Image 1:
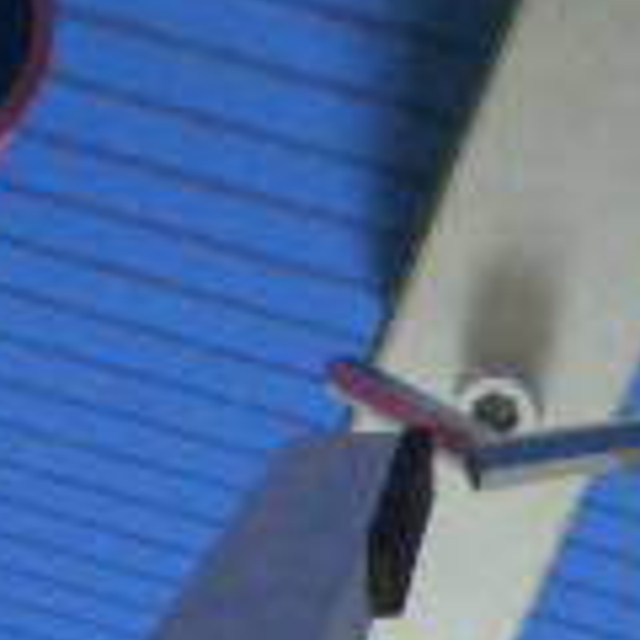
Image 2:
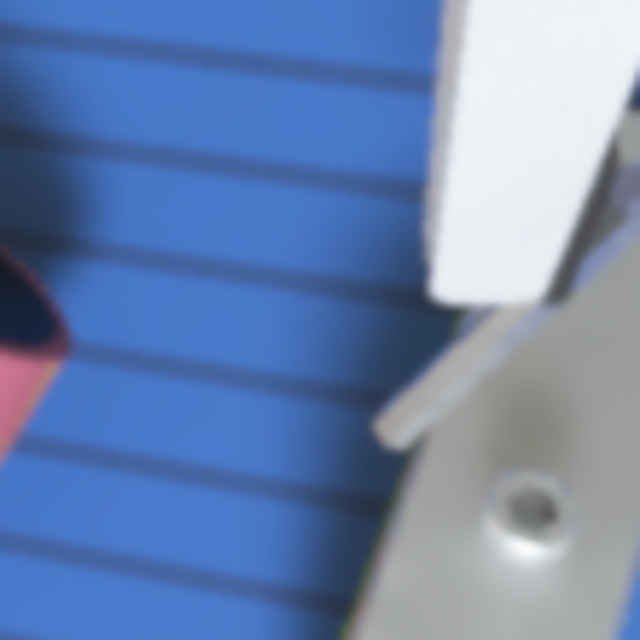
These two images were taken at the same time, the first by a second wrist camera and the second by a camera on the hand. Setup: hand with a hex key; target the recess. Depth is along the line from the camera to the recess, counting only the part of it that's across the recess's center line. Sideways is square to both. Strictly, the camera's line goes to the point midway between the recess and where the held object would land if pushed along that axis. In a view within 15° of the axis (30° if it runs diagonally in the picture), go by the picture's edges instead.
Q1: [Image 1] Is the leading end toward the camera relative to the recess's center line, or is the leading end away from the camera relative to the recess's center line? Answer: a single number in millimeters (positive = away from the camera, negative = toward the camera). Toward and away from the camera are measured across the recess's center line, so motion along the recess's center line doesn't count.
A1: -0.9

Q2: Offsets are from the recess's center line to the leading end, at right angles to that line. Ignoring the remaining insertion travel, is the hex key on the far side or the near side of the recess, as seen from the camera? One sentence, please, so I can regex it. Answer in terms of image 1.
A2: It is on the near side.

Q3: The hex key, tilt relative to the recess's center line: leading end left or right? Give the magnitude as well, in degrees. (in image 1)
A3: Left, 22°

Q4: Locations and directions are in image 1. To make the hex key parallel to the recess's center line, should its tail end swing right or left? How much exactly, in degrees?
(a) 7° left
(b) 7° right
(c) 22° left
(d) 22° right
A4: c

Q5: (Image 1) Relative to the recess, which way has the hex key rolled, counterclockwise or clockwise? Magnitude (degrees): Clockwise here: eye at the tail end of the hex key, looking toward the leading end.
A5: Hard to tell from this view: somewhere between 12° counterclockwise and 43° counterclockwise. I'd look again from closer, or from another side.

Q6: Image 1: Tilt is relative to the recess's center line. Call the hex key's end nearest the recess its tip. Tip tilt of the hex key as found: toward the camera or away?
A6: As found, the tip is tilted 19° away from the camera.

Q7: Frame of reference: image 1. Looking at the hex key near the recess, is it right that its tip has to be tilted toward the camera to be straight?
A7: Yes
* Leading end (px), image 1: [340, 373]
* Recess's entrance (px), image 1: [495, 414]
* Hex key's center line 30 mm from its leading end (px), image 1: [497, 462]
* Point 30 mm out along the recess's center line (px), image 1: [450, 599]
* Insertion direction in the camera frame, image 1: [0.00, -0.41, 0.91]
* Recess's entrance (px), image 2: [533, 508]
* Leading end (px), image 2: [390, 430]
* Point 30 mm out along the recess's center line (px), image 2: [617, 325]
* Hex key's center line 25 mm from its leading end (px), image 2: [598, 238]
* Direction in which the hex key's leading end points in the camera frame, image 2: [-0.43, 0.62, 0.65]
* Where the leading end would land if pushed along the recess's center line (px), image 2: [385, 450]
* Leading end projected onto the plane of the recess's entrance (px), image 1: [348, 355]
